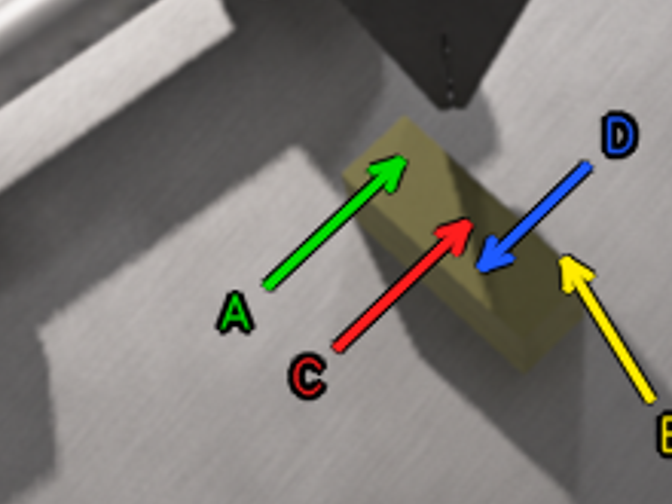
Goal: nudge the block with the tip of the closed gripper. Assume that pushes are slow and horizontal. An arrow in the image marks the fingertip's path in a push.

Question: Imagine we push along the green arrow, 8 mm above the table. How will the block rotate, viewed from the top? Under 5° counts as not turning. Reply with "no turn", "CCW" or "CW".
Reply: CW
